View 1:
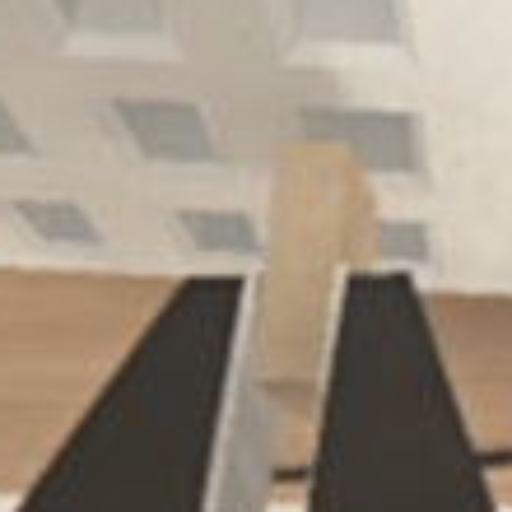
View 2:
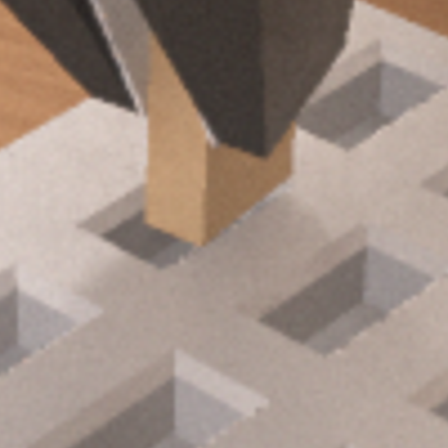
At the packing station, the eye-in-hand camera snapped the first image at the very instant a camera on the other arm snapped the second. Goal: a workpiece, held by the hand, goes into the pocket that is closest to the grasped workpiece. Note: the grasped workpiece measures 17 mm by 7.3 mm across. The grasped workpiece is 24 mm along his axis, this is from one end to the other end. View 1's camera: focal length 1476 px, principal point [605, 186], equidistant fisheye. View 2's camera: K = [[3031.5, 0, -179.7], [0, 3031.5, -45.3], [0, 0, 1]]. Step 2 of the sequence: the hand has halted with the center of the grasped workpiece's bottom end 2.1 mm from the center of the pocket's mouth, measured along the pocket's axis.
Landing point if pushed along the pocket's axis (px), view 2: [218, 216]
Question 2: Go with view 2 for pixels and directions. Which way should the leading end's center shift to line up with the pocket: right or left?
Left
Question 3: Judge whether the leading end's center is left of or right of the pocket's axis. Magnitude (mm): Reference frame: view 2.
3 mm right
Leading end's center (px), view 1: [330, 172]
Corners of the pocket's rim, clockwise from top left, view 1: [314, 114], [406, 118], [416, 187], [334, 183]
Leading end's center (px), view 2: [219, 200]
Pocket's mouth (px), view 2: [186, 205]
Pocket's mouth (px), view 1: [368, 153]
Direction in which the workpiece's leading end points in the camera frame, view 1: [0.03, -0.93, 0.36]
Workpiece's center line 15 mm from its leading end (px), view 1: [316, 312]
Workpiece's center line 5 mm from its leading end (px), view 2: [221, 161]
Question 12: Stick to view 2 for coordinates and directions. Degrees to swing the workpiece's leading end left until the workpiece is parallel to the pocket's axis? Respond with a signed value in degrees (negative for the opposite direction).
0
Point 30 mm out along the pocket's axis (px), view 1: [344, 440]
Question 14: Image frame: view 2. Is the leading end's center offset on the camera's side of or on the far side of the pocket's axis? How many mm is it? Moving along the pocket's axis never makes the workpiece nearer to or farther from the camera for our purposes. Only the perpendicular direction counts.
2 mm to the camera's side
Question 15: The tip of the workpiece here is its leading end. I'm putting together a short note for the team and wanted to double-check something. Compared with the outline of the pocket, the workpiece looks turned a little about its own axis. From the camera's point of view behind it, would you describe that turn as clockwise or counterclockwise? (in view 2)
Counterclockwise
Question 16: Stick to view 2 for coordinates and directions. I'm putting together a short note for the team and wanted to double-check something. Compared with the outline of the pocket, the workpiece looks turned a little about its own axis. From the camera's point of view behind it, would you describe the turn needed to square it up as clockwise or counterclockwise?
Clockwise
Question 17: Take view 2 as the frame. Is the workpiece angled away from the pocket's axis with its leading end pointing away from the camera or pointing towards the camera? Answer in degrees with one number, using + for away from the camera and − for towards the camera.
0
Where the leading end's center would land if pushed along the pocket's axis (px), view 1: [332, 153]
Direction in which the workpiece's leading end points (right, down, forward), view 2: [0.03, 0.87, 0.49]
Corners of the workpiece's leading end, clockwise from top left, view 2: [145, 224], [235, 154], [292, 177], [202, 249]
